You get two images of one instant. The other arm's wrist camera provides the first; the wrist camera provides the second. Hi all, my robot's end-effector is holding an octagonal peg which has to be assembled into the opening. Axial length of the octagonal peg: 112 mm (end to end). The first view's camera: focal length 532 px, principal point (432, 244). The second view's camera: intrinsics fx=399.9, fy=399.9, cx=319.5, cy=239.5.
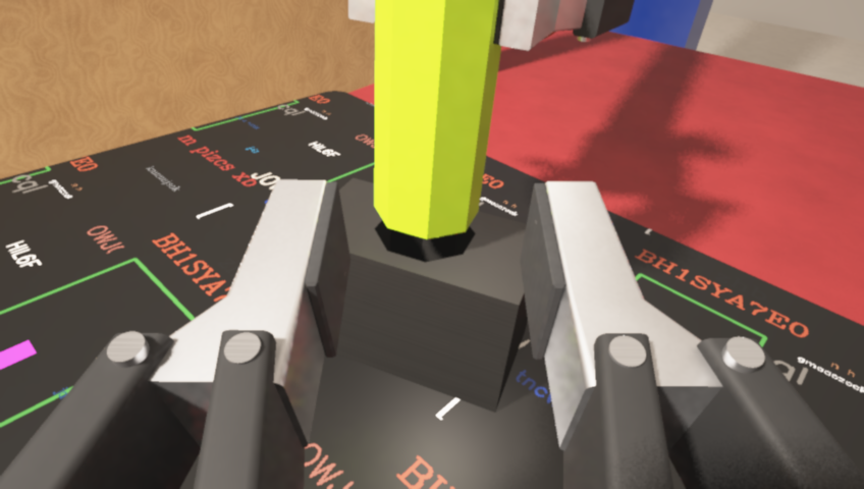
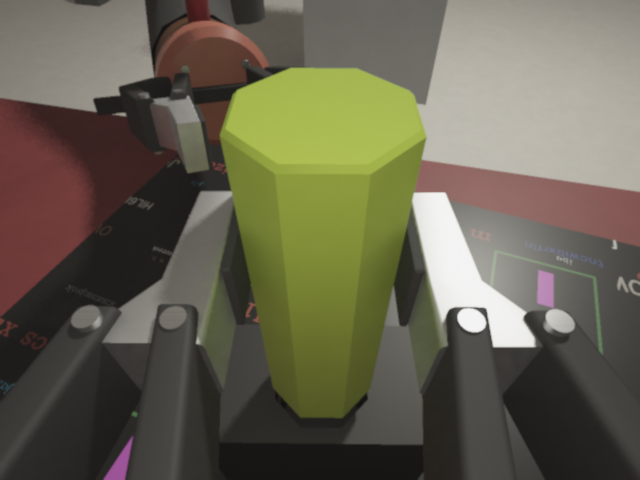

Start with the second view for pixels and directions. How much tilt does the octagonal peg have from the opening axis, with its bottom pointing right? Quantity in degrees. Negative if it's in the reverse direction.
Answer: 0.1
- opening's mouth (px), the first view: (425, 231)
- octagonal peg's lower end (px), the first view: (426, 211)
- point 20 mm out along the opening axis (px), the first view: (428, 187)
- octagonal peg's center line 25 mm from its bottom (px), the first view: (430, 152)
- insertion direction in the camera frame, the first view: [-0.07, 0.81, 0.59]
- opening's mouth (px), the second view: (321, 380)
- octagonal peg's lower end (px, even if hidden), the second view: (321, 370)
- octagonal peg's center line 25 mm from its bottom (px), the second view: (321, 338)
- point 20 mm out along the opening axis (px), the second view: (321, 357)
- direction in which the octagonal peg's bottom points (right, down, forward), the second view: [0.00, 0.68, 0.73]
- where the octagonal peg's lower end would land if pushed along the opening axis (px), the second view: (321, 380)
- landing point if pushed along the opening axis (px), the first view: (425, 231)
